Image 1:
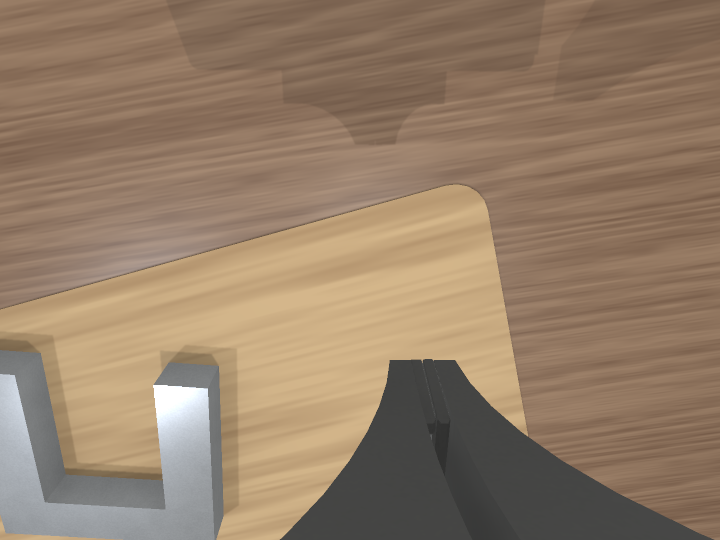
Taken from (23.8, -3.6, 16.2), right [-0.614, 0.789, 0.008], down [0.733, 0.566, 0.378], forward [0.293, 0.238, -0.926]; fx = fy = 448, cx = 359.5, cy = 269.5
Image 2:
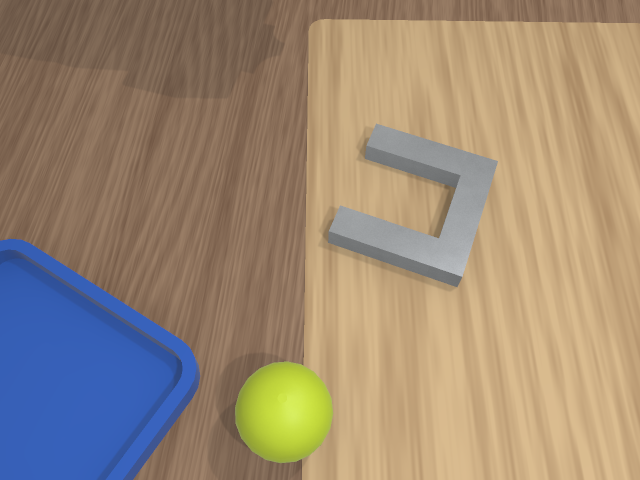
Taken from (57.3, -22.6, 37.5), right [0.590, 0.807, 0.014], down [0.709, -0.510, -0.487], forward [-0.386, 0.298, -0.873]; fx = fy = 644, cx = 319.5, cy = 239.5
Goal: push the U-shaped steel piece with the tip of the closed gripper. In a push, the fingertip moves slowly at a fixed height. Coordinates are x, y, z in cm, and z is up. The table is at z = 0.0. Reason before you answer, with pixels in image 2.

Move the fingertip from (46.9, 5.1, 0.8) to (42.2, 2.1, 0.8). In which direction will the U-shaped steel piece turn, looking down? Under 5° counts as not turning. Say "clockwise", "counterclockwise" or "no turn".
Center of mass: (425, 204)
Path: (547, 187) to (469, 163)
Looking along the push, its line passes 4.5 cm right of the center of mass.
Pushing on the right turns it counterclockwise.
Answer: counterclockwise
